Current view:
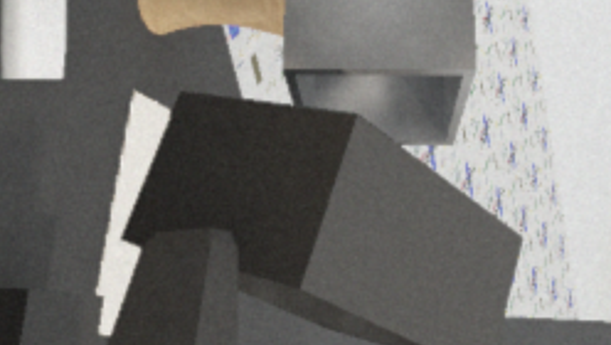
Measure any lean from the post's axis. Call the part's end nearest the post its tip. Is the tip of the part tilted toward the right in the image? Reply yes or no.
yes

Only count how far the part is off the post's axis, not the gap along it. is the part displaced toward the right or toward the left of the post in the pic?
toward the left

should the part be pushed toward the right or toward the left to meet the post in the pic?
toward the right
